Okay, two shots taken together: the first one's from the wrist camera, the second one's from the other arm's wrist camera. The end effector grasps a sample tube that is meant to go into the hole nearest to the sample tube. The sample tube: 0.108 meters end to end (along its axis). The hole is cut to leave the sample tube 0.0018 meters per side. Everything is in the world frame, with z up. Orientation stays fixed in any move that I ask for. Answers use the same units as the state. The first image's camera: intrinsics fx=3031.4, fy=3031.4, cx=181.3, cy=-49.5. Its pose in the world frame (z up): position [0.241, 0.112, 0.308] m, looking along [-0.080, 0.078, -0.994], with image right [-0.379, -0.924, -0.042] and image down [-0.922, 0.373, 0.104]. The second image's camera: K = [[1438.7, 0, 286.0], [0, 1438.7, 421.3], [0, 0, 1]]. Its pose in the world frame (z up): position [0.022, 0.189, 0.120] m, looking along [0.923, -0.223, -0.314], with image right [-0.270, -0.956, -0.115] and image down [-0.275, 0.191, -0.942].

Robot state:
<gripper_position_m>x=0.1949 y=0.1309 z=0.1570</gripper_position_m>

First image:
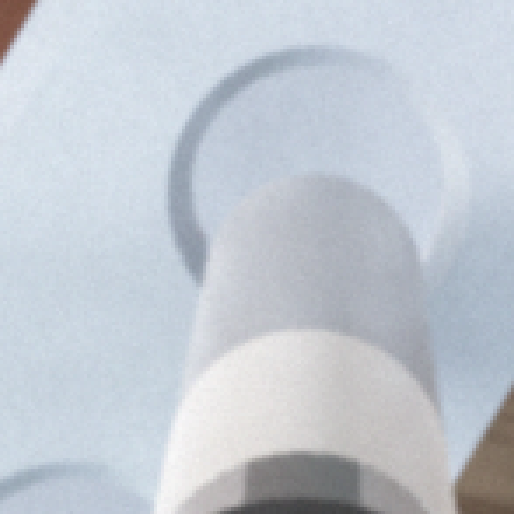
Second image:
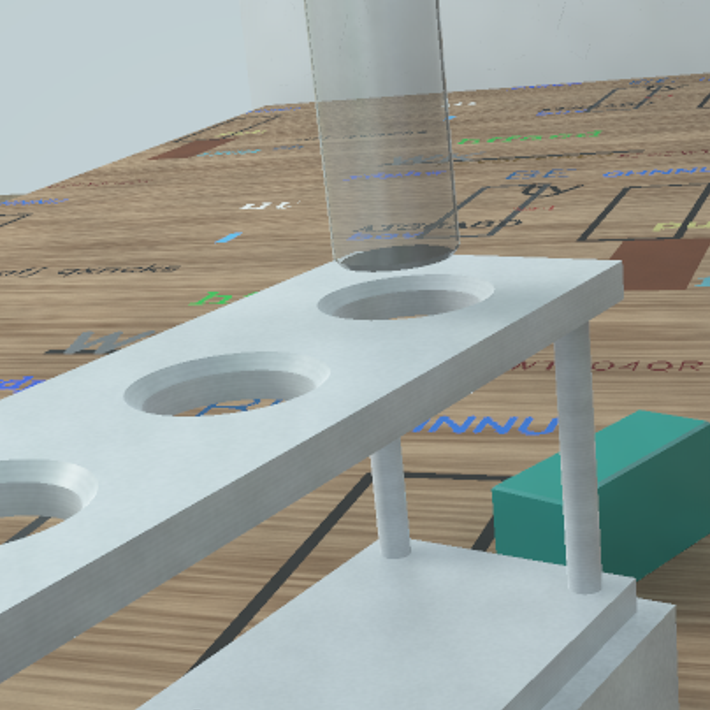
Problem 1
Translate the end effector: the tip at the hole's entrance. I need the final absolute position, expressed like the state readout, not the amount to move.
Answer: x=0.1995 y=0.1287 z=0.1506
